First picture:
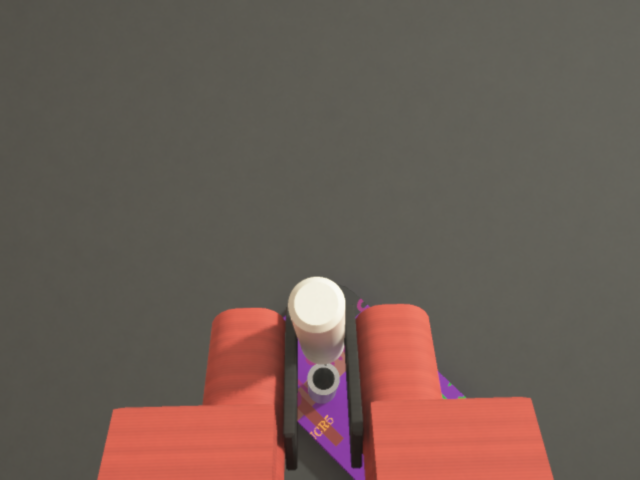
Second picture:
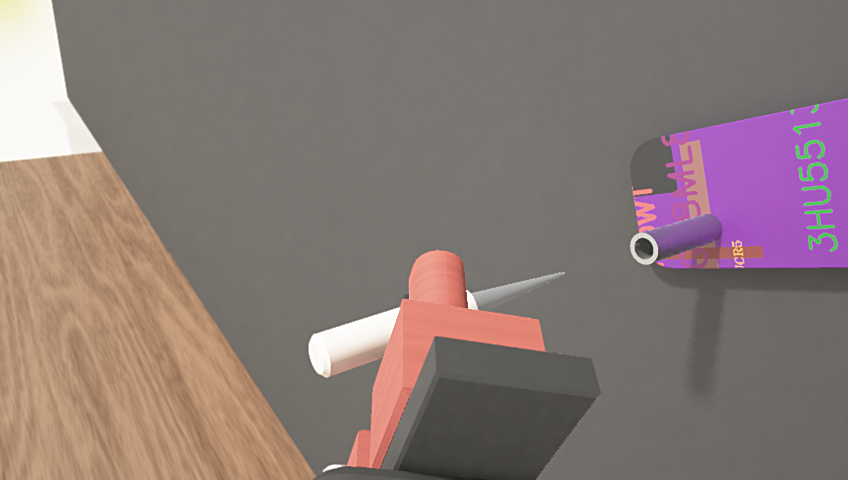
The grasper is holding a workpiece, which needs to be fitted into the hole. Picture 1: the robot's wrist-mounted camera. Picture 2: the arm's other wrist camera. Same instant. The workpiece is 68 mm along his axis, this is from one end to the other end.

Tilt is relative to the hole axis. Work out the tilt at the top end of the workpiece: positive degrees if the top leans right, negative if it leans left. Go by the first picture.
-2.2°
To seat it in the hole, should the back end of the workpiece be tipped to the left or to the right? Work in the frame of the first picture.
right
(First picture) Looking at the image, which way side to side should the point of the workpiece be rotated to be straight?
Left
